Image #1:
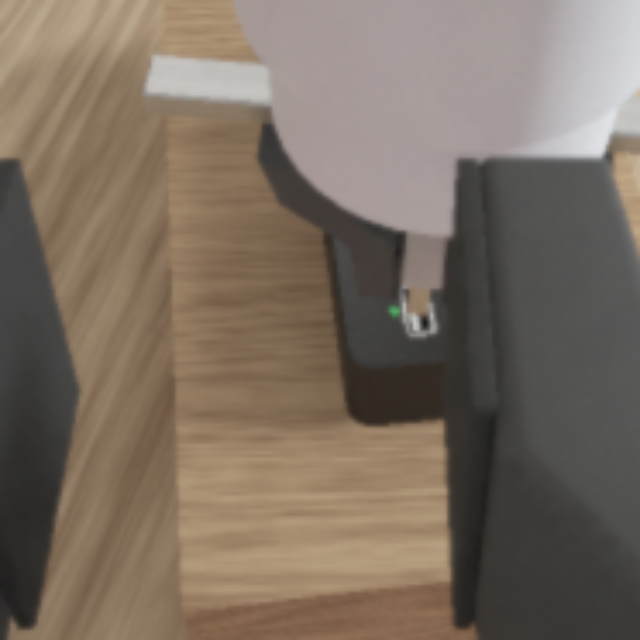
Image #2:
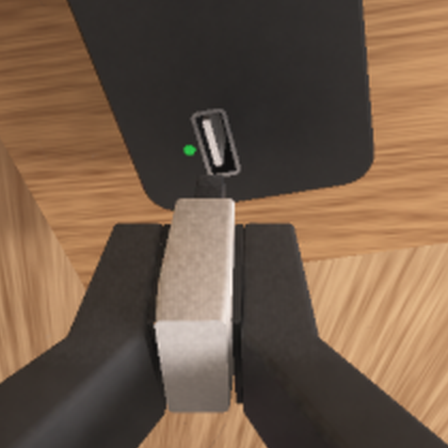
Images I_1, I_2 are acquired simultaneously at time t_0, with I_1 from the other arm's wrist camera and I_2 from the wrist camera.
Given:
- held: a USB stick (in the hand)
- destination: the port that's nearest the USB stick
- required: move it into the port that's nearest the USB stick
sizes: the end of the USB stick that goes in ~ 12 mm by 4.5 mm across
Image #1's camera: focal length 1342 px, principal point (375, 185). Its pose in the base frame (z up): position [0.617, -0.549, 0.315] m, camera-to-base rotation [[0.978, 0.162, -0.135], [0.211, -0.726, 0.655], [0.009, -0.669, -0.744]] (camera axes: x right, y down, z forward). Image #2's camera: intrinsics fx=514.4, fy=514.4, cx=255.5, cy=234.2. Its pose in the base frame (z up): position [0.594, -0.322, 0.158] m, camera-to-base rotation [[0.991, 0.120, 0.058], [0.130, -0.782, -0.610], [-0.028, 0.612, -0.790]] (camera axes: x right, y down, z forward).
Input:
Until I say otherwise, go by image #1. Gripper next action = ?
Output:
Tilt the USB stick's tail end 2 deg left and 2 deg toward the camera, pivoting on its tip. Roll it 12 deg counterclockwise, as seen from its tail end. Move the USB stick 5.1 mm away from the camera. Then push it straight in.
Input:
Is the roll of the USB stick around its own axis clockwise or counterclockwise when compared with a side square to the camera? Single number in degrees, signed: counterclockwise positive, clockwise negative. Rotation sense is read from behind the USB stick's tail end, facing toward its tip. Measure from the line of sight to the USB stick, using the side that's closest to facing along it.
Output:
2
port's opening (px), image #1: (417, 309)
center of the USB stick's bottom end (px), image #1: (418, 293)
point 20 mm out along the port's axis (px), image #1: (420, 254)
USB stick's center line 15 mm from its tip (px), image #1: (424, 247)
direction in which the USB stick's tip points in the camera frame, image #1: [-0.05, 0.70, 0.72]
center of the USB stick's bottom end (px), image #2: (212, 204)
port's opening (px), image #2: (216, 144)
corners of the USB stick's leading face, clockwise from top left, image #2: (197, 174), (224, 174), (226, 232), (201, 232)
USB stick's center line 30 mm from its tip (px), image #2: (199, 329)
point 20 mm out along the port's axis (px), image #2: (205, 204)
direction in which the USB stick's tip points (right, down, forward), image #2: [-0.01, -0.58, 0.82]
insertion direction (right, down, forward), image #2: [0.03, -0.61, 0.79]
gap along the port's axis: 12.6 mm
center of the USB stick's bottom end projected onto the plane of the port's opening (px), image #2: (218, 168)
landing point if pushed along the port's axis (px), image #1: (416, 328)
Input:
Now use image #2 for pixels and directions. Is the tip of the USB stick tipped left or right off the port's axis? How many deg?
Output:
left, 2 deg
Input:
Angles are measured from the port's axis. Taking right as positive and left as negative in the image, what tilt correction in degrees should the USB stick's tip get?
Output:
2°
